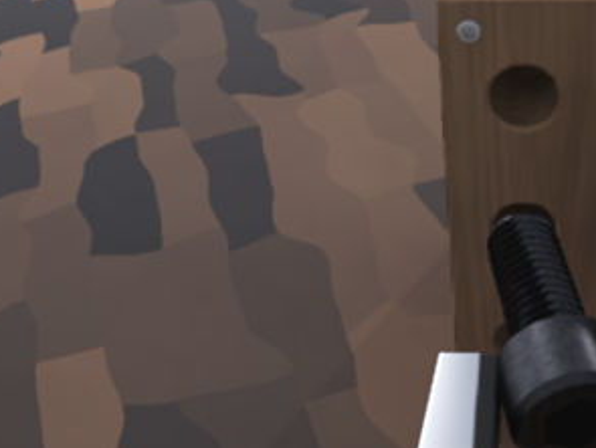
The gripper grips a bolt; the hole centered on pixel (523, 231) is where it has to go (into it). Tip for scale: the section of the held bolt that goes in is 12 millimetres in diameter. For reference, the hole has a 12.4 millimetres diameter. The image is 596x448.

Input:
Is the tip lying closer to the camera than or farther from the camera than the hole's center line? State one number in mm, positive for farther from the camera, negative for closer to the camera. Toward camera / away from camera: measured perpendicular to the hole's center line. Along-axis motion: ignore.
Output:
-15.1
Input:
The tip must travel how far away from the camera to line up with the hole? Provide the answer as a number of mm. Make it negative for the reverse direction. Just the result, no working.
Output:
15.1
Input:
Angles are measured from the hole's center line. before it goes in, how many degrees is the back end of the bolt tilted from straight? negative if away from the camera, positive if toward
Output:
-2°
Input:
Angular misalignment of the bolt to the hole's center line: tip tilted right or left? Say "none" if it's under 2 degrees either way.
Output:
left
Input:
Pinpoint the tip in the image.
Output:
(520, 239)
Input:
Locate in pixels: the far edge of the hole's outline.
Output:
(524, 256)
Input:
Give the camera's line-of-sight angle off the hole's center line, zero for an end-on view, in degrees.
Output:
36 degrees
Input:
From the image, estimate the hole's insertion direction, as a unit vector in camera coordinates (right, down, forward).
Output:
[-0.01, -0.56, 0.83]
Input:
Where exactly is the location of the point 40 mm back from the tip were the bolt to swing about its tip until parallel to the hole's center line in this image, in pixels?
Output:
(521, 420)
